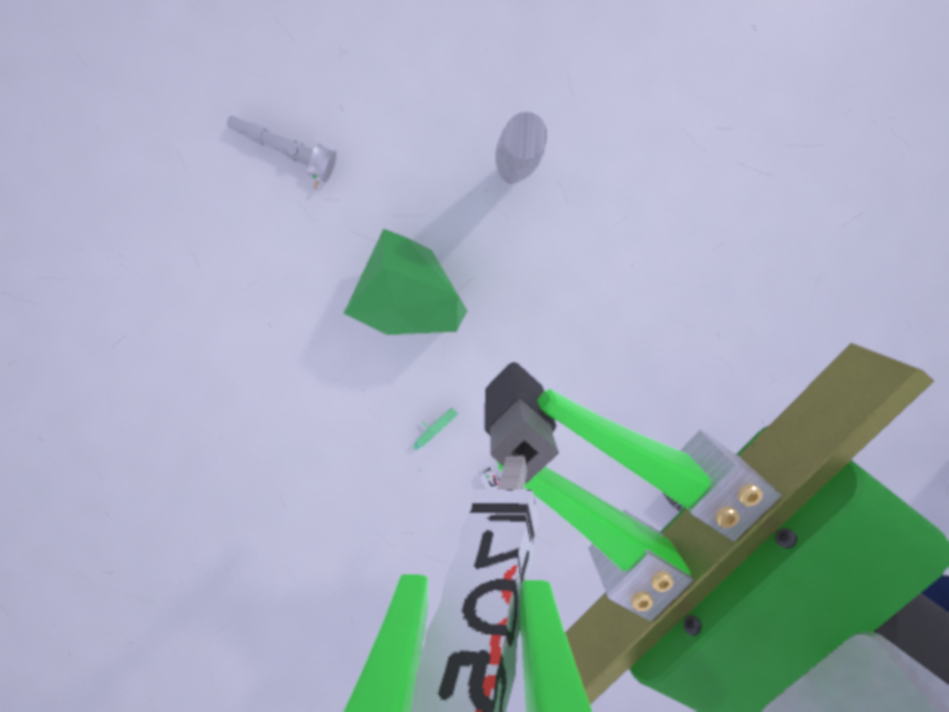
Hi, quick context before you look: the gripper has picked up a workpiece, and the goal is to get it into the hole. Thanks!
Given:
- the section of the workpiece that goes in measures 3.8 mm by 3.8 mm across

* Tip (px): (516, 463)
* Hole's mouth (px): (524, 453)
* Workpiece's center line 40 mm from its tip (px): (473, 645)
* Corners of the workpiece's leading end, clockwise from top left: (506, 456), (524, 455), (527, 470), (509, 470)
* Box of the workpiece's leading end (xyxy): [506, 455, 527, 470]
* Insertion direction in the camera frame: [0.03, -0.25, 0.97]
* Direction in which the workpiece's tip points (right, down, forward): [0.23, -0.44, 0.87]
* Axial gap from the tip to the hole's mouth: 2.3 mm
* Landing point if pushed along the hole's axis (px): (516, 458)

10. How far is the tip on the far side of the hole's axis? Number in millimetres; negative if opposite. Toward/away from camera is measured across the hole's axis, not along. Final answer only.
1.0

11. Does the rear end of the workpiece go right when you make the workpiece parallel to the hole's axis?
Yes

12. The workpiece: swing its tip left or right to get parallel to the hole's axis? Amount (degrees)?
Left, 13°

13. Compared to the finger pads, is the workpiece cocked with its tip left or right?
Right

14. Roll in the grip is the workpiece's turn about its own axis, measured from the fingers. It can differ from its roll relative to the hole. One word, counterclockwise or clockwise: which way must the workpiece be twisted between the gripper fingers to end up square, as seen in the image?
clockwise

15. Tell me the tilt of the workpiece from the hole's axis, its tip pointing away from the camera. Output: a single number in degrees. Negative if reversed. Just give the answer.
-11

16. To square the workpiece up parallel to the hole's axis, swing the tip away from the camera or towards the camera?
Away

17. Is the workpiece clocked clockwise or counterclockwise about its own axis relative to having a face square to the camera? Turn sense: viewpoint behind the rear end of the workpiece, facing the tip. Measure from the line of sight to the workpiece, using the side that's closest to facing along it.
Counterclockwise
